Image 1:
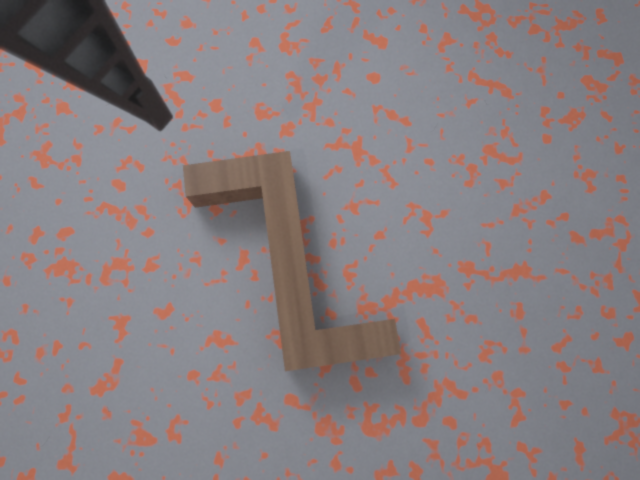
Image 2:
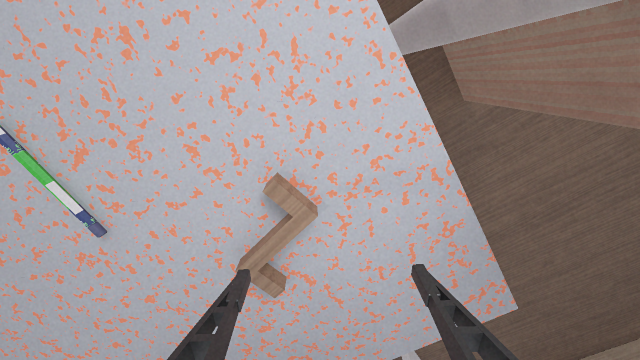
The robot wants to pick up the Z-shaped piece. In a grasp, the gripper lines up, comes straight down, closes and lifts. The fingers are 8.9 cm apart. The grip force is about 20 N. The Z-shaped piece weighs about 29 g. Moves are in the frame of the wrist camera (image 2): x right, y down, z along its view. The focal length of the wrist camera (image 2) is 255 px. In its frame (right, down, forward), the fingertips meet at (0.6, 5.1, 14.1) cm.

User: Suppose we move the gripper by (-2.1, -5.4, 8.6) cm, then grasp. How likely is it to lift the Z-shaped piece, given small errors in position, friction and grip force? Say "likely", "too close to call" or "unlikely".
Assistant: unlikely
